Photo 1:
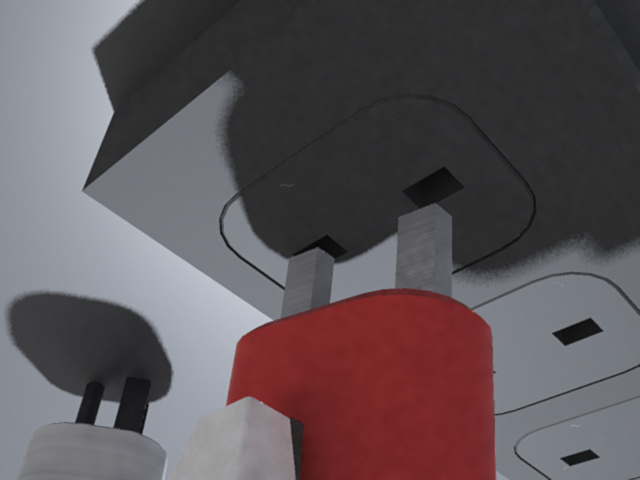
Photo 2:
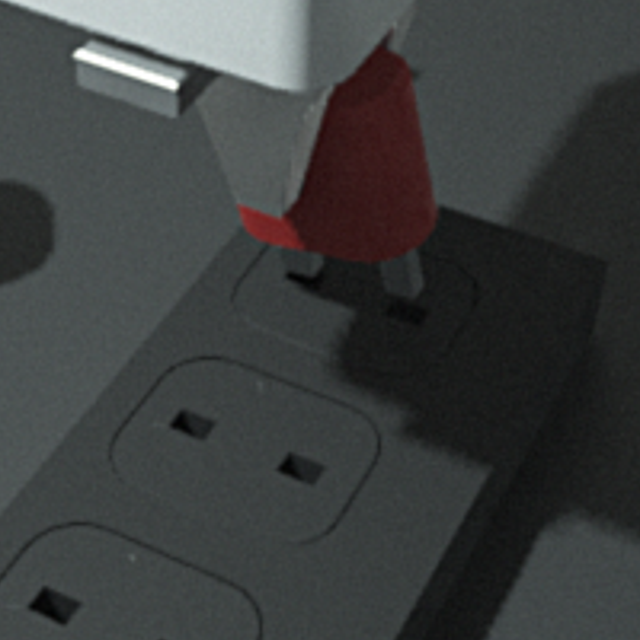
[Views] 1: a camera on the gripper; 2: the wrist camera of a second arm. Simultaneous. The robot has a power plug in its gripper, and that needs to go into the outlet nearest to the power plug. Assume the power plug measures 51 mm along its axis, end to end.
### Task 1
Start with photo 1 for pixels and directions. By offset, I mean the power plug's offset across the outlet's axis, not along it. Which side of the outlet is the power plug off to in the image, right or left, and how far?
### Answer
Left, 1.3 mm
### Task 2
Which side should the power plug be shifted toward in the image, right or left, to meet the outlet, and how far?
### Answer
Right, 1.3 mm
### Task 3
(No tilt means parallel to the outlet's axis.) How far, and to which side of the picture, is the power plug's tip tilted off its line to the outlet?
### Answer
4° to the right
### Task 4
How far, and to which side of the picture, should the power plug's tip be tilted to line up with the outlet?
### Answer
4° to the left
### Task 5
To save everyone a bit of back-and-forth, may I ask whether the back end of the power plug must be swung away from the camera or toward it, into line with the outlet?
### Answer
Toward
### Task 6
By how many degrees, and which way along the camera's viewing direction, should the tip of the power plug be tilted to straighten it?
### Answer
12° away from the camera
